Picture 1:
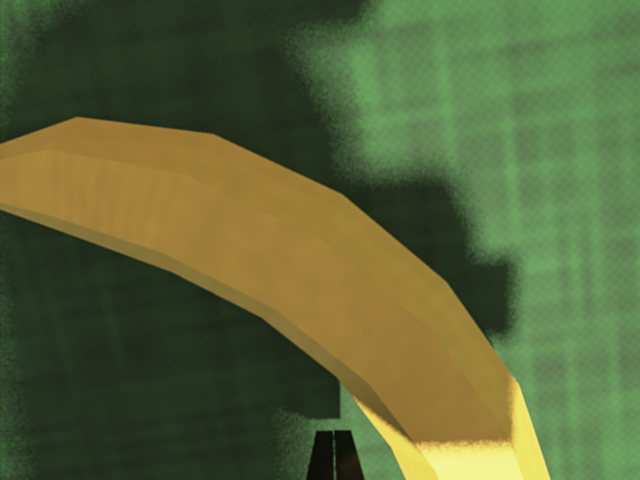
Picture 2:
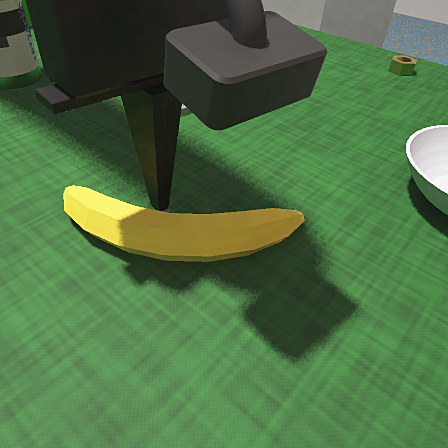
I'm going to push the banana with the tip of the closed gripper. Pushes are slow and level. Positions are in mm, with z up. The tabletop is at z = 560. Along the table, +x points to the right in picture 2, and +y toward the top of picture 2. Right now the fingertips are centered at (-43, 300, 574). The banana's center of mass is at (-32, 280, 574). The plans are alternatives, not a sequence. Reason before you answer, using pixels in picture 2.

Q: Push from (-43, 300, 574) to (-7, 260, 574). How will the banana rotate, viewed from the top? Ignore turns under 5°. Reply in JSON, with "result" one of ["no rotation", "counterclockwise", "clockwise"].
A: Center of mass: (172, 227)
Path: (160, 208) to (206, 248)
Looking along the push, its line passes 5 mm left of the center of mass.
Pushing on the left turns it clockwise.
Answer: {"result": "clockwise"}

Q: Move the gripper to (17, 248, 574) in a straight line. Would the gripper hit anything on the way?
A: Path of the gripper's tip: (160, 208) to (241, 262)
Height above the table: 14 mm to 14 mm
After 12 mm, a finger hits the banana at (170, 220).
Answer: Yes
